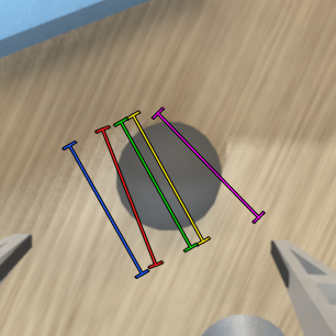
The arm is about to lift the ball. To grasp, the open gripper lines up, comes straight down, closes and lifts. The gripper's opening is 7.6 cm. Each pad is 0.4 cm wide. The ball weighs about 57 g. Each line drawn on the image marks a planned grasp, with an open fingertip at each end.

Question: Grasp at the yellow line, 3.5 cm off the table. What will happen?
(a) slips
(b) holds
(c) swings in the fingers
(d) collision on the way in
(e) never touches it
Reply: b
